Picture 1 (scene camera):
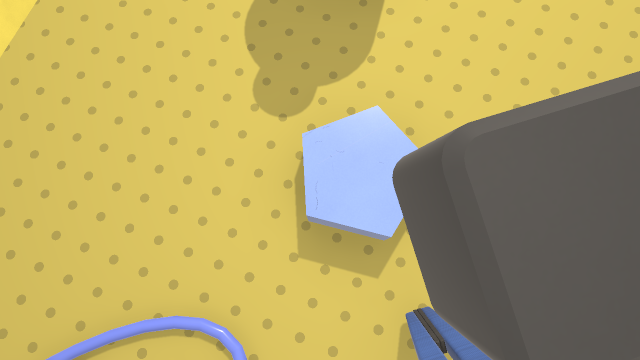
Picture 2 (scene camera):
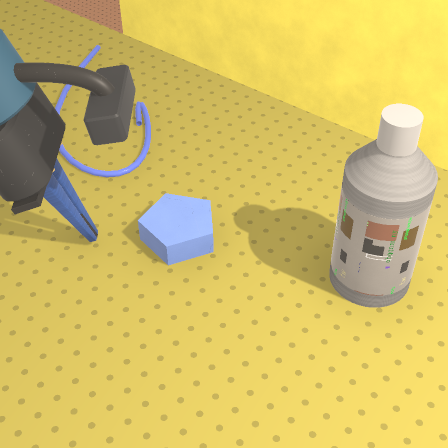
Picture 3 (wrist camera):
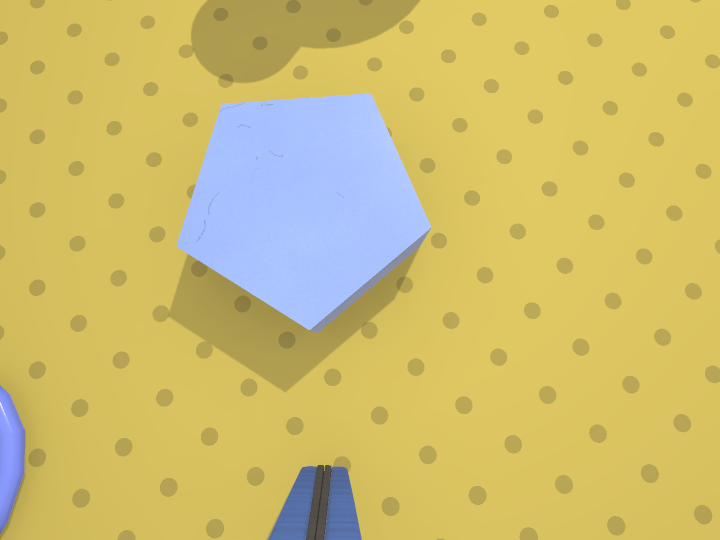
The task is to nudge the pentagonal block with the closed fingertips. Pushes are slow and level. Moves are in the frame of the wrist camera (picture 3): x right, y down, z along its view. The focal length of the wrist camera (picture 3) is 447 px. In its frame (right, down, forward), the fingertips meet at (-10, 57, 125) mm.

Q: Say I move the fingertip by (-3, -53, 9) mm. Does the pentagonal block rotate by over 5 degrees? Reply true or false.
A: false

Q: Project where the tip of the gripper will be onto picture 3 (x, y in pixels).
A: (315, 285)

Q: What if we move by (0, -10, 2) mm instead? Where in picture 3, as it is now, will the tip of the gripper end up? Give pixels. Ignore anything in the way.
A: (325, 435)
